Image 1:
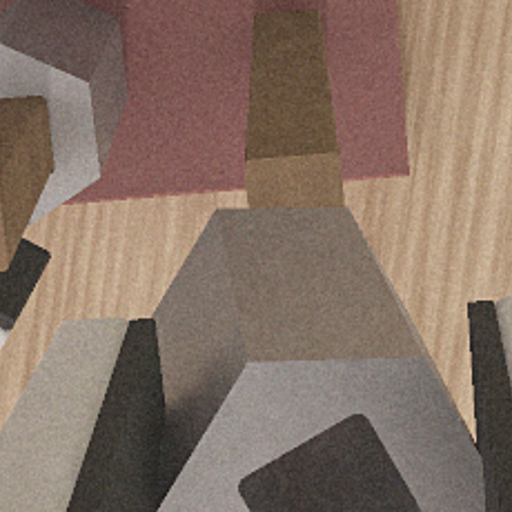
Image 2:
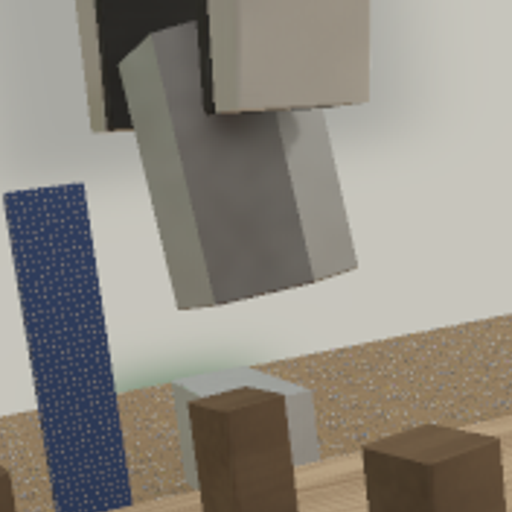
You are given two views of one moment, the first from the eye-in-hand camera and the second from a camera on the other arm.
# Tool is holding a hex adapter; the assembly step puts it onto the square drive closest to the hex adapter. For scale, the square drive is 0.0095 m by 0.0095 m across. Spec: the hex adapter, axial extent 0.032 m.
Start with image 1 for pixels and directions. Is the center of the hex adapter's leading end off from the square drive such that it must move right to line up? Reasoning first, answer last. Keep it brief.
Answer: Leading end at (279, 316), square drive at (295, 201)
Gap along the axis ≈ 13.2 mm
Pushed straight on, it lands at (279, 255)
Its miss has a component of 17.8 px left
Scale that way ≈ 10.09 px/mm
Offset = 17.8 / 10.09 = 1.8 mm
Answer: Yes
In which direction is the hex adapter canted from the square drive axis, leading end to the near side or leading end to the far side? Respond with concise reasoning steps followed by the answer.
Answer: If it were straight, the hex adapter would be seen about 26° from end-on
It's seen about 23° from end-on
Its tail end leans 26 - 23 = 3° to the near side, so its leading end points to the far side
Answer: Far side
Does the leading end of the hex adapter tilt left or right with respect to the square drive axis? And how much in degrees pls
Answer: Left, 6°
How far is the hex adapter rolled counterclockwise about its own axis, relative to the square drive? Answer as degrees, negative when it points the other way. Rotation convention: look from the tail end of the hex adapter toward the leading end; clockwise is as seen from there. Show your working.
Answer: Across its leading end, its midline runs from (180, 373) to (378, 259)
Matched to the square drive, that would run from (166, 331) to (391, 301)
So it's rolled about 24° counterclockwise
Answer: 24
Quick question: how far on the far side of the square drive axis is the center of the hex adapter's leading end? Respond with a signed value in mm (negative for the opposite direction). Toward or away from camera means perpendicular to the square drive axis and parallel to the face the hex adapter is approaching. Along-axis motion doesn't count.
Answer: 5.6
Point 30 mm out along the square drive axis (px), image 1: (301, 346)
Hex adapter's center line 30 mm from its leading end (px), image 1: (328, 488)
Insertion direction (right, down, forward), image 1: [0.00, -0.18, 0.98]
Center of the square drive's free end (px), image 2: (235, 398)
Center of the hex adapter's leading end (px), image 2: (266, 290)
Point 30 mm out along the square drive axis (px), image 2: (204, 163)
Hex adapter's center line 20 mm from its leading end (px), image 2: (230, 135)
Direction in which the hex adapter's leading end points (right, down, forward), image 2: [0.24, 0.97, 0.07]
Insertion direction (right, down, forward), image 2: [0.14, 0.98, 0.15]
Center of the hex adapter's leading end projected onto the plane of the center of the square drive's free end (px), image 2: (279, 390)
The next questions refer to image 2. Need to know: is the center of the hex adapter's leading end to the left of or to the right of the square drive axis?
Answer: Right
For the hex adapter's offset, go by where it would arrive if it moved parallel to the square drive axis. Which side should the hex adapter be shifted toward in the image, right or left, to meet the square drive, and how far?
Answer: Left, 5.8 mm
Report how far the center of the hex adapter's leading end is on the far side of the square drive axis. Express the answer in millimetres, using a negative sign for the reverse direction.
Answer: 1.3
